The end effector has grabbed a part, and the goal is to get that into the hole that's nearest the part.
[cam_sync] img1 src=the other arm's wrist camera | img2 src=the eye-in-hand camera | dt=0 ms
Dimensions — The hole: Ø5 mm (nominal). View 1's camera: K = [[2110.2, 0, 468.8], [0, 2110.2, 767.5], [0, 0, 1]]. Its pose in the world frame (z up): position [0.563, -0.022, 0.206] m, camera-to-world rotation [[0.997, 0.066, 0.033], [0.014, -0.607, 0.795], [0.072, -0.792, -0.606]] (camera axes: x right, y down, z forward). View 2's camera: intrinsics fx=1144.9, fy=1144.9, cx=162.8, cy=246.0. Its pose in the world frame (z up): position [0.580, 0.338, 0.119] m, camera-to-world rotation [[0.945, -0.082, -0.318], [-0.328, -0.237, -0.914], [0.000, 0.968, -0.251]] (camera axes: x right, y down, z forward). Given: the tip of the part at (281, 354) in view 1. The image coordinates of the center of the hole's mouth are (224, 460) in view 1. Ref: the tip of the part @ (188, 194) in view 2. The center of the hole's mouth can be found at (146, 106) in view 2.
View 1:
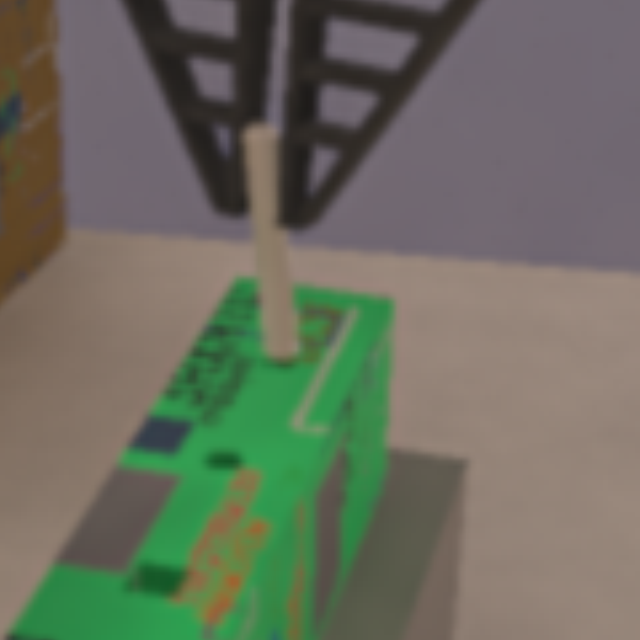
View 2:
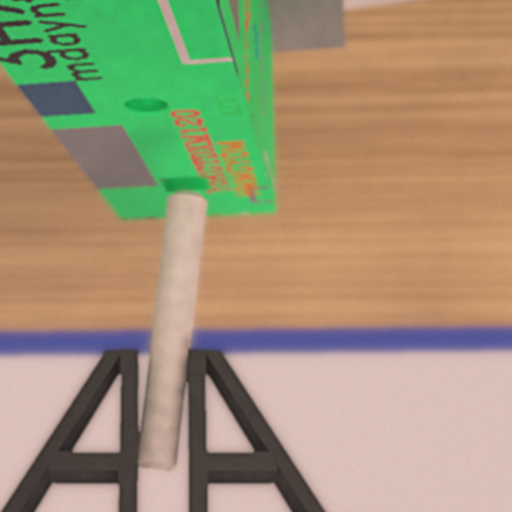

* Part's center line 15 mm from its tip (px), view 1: (271, 242)
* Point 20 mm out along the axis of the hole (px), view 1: (224, 318)
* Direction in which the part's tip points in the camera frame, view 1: [0.04, 0.82, 0.57]
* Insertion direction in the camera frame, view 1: [-0.07, 0.79, 0.61]
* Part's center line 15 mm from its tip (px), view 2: (172, 331)
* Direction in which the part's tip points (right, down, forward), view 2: [0.12, -0.96, 0.25]
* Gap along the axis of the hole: 0.013 m
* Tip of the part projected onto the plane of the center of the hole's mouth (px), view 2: (187, 82)
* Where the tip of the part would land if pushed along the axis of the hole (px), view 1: (280, 443)
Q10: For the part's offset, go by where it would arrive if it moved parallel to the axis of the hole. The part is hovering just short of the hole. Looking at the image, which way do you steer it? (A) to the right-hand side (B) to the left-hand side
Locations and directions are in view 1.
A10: B
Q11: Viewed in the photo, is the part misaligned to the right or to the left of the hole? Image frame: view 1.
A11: Right
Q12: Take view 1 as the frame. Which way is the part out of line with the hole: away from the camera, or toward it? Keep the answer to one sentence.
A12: It is out of line away from the camera.
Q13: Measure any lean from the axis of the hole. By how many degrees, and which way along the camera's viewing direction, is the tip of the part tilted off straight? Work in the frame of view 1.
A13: 3° toward the camera
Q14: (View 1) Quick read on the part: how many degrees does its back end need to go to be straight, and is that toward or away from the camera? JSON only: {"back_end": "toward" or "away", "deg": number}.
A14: {"back_end": "toward", "deg": 3}
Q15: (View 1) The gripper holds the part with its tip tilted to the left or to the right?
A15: The tip is tilted to the right.
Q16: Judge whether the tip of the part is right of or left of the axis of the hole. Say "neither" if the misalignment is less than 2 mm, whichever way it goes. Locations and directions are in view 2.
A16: Right
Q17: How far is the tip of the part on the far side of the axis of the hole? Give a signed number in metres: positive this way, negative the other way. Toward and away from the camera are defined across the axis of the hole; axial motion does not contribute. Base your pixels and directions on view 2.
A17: -0.007
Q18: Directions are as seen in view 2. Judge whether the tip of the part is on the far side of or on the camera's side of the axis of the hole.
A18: Camera's side
